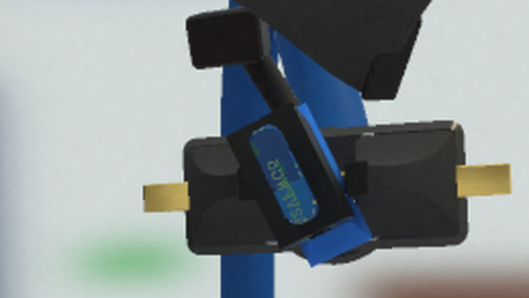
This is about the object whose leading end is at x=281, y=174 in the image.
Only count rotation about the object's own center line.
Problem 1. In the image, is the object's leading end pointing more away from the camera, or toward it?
Toward
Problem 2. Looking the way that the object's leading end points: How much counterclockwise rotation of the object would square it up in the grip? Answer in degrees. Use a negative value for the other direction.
23.5
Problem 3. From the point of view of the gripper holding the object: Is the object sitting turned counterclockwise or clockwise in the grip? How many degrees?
Clockwise, 23.5 degrees
